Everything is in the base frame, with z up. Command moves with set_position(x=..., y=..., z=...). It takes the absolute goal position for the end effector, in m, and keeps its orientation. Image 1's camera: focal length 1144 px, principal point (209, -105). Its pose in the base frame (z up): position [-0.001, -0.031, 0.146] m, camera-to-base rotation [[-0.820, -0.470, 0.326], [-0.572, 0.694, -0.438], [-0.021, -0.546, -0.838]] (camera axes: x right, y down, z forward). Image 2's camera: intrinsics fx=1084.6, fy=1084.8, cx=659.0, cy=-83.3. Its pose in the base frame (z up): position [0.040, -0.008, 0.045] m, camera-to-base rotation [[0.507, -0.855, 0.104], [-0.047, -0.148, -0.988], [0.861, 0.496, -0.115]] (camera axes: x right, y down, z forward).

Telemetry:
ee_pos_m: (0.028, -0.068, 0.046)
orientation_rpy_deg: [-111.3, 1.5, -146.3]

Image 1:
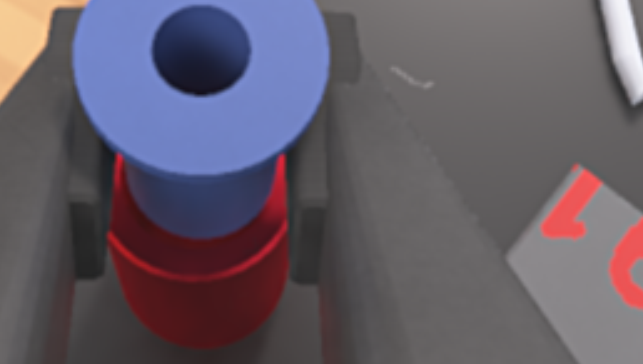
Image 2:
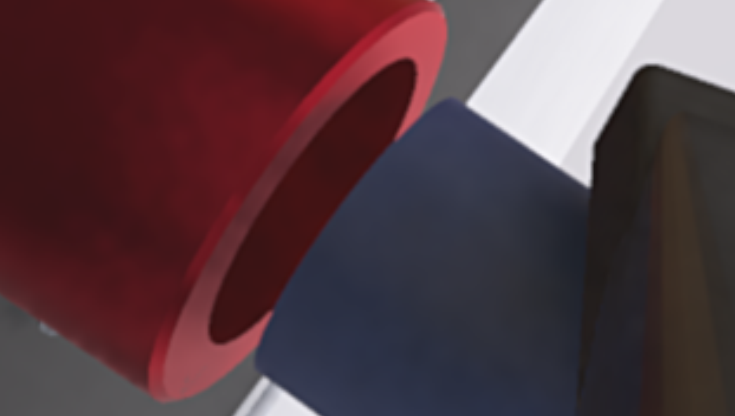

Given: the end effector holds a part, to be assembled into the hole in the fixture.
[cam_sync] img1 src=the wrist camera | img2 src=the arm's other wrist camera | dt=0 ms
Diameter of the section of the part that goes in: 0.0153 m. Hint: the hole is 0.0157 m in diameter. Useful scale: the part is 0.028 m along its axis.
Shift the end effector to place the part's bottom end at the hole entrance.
set_position(x=0.028, y=-0.067, z=0.043)
